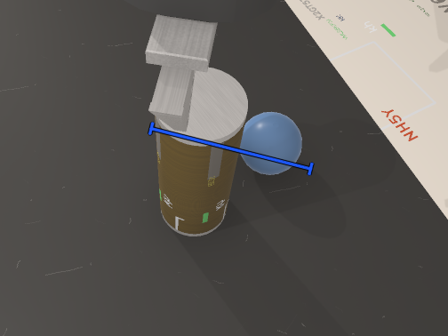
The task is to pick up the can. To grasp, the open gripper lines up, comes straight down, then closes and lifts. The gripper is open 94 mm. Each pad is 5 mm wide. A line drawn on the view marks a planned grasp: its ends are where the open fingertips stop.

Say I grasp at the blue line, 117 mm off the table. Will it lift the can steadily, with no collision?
No
